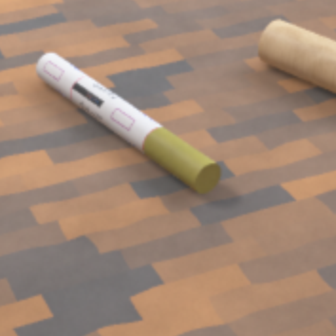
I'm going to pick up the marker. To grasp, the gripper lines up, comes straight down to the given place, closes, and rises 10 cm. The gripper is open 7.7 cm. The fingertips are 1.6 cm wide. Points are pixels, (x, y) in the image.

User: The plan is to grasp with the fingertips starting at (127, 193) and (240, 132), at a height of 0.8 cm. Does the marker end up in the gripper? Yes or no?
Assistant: Yes
